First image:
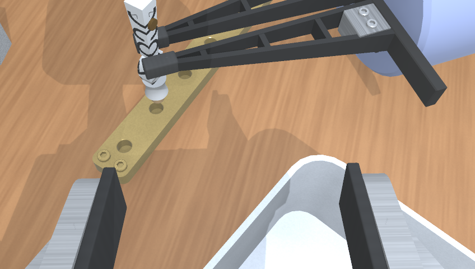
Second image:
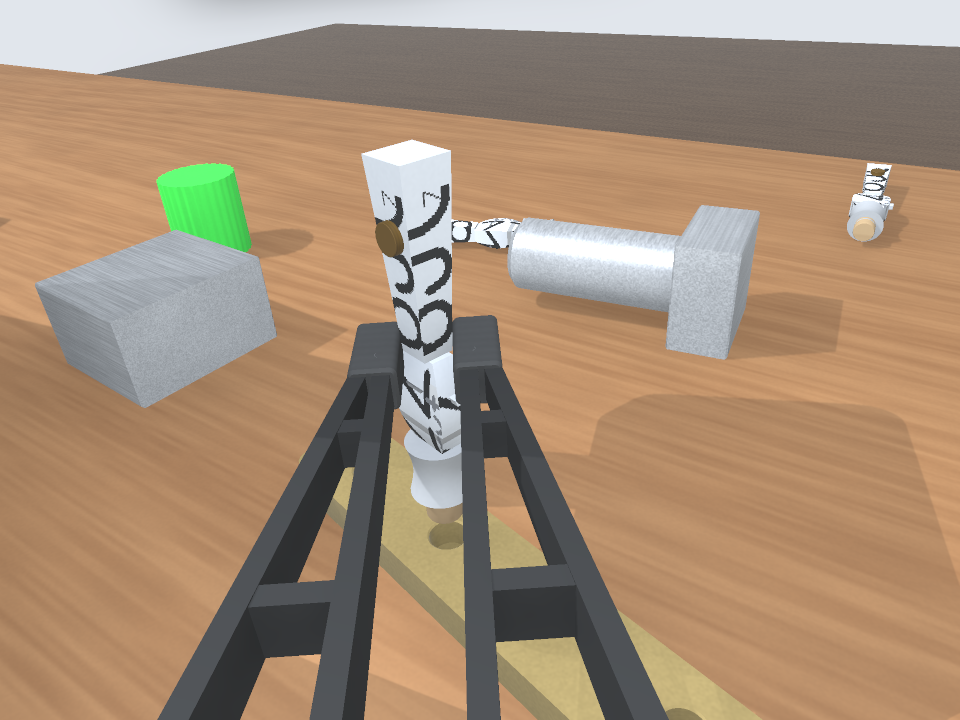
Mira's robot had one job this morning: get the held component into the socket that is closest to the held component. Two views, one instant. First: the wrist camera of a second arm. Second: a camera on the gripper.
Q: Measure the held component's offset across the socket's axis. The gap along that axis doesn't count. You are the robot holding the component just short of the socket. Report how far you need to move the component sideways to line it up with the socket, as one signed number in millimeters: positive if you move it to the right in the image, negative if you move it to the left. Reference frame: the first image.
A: -1.8 mm
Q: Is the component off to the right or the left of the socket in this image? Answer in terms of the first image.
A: The right
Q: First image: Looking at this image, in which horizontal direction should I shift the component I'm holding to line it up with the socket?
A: To the left.
